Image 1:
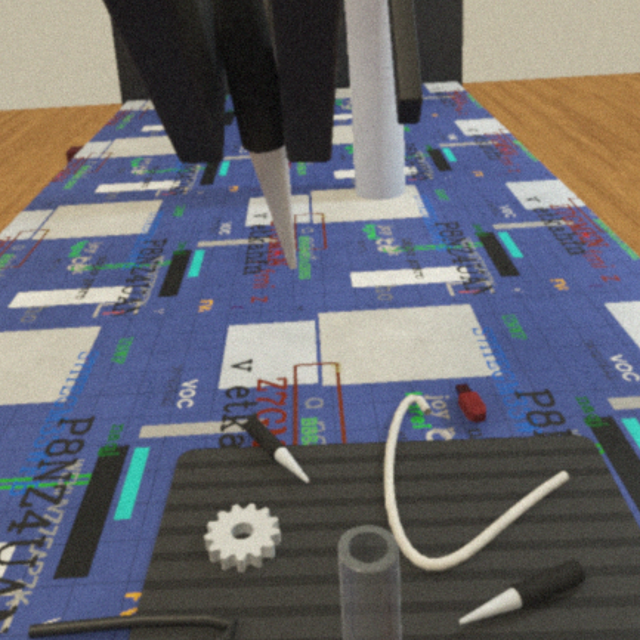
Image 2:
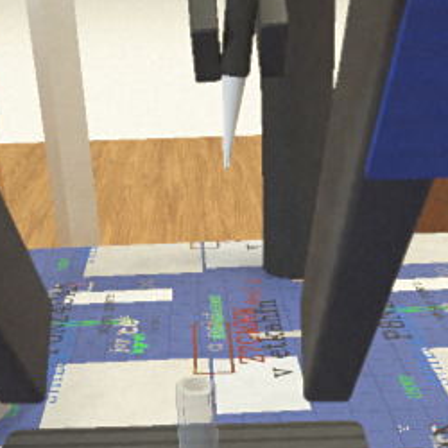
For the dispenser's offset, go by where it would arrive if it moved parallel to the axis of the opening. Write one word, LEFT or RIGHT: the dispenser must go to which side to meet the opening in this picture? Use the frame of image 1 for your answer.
RIGHT
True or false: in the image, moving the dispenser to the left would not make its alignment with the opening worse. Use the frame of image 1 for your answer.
False
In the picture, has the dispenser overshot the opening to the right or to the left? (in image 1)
It has overshot to the left.
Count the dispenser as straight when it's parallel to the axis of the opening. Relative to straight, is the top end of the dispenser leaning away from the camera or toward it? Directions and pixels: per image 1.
It leans 4 degrees toward the camera.
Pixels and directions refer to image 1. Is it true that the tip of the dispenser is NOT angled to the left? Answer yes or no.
yes
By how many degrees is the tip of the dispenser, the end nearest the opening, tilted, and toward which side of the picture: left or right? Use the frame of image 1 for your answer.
7° to the right
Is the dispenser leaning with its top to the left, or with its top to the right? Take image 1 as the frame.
Top to the left
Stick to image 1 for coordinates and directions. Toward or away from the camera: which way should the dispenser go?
Away from the camera
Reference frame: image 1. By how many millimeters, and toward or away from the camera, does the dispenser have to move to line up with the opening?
4.6 mm away from the camera.
